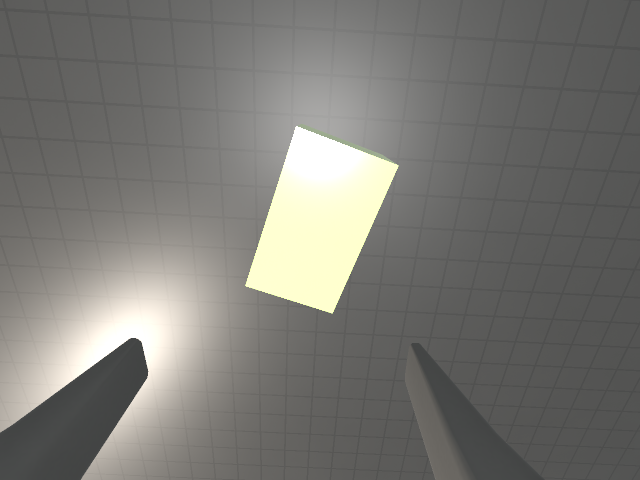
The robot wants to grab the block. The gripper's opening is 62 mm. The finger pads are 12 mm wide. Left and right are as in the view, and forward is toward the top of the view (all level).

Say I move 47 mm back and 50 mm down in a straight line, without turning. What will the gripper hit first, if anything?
Nothing
